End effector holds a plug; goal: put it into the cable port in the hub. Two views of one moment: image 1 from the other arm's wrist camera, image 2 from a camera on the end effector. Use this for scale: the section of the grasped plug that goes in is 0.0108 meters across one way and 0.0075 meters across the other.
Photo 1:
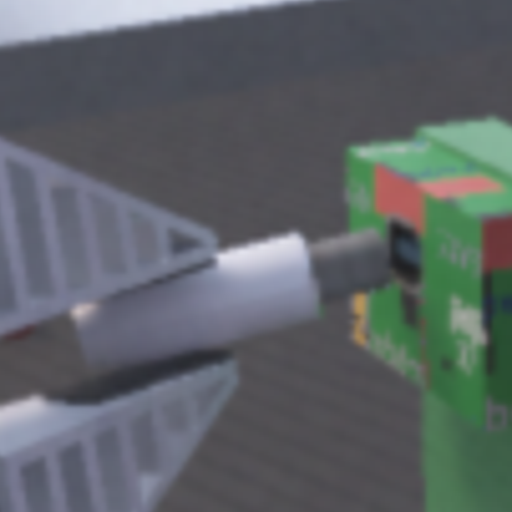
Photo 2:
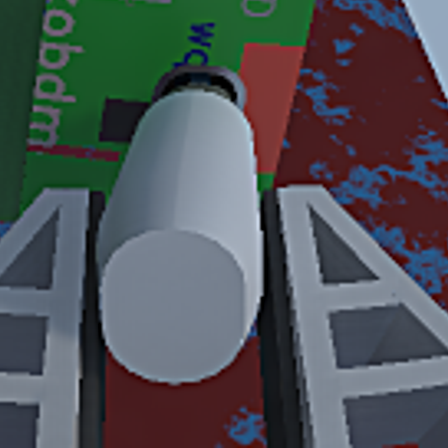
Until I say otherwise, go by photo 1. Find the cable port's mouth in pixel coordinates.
[404, 253]

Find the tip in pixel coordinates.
[384, 256]

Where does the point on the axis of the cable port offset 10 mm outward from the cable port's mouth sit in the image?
[336, 262]

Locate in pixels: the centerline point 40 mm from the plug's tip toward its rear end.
[97, 330]

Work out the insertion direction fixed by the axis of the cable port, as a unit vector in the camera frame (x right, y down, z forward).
[0.91, -0.14, 0.38]

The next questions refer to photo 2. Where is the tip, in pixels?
[198, 131]

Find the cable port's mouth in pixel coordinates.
[195, 117]

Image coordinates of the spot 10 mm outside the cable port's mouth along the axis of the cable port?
[206, 165]

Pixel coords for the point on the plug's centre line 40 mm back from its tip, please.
[175, 293]

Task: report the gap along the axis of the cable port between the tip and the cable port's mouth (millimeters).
3.0 mm

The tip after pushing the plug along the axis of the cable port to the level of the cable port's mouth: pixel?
[194, 117]

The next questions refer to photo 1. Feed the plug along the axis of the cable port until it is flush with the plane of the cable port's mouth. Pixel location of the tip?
[404, 253]

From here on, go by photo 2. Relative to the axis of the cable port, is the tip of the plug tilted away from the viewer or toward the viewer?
away

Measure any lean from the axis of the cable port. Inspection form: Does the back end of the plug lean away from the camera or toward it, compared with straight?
The back end leans 16° toward the camera.

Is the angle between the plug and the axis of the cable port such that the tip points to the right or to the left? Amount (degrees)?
right, 5 degrees

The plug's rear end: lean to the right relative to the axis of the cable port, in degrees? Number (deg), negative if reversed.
-5

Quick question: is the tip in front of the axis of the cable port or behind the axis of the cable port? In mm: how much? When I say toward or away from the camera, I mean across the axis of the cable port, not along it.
0.0 mm

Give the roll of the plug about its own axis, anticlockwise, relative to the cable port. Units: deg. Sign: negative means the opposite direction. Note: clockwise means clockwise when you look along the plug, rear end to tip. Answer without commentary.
9
